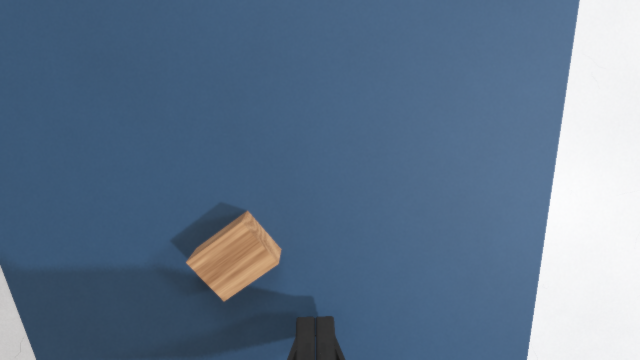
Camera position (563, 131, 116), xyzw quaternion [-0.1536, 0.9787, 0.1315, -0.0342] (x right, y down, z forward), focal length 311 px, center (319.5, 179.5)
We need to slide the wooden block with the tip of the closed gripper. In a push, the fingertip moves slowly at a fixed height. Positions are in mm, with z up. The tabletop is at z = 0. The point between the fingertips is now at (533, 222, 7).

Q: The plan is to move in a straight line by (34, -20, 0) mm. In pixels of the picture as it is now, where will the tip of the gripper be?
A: (247, 269)

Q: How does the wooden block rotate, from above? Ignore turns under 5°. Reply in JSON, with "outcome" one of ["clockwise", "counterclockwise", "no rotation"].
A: {"outcome": "no rotation"}
